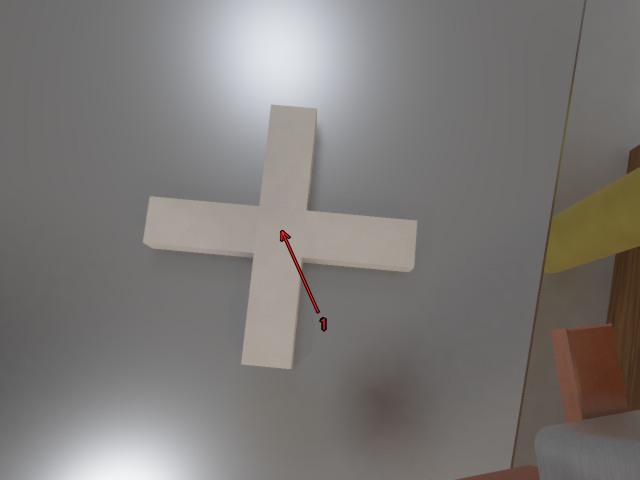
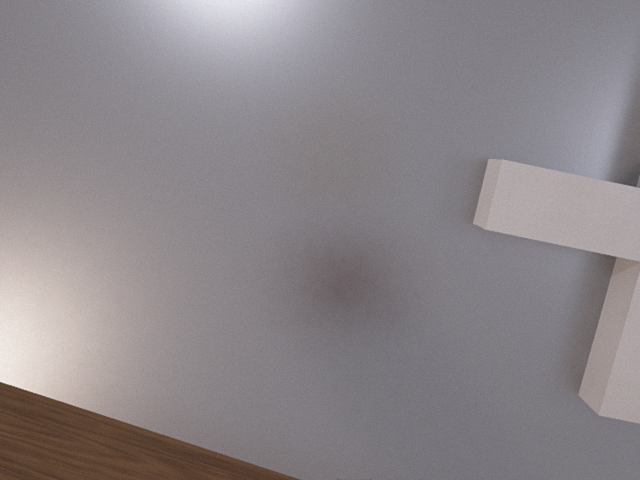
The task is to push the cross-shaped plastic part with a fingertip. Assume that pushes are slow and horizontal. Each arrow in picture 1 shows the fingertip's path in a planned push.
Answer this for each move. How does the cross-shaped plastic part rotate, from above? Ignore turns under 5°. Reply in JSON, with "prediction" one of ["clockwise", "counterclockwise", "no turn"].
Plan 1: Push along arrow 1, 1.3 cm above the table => {"prediction": "no turn"}
